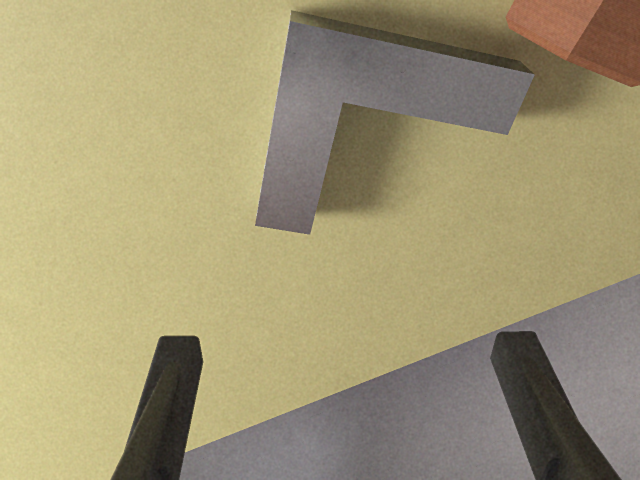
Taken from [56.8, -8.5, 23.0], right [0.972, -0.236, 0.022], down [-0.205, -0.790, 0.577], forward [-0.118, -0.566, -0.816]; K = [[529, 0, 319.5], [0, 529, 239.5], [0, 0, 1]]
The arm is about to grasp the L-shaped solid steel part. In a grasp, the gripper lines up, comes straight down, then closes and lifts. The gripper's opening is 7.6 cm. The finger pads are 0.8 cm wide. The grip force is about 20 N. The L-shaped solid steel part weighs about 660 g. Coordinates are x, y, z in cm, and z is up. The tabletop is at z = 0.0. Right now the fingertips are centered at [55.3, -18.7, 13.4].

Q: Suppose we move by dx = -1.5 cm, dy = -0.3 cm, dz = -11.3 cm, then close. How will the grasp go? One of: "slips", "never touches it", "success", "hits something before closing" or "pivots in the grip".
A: never touches it
